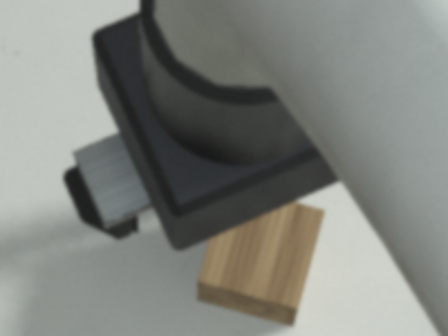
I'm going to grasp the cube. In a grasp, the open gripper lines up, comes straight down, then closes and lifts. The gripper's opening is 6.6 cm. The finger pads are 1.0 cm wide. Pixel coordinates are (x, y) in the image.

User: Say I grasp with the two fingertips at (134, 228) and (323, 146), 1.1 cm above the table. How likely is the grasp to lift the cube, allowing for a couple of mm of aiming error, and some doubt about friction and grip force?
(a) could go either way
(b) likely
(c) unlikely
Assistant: c
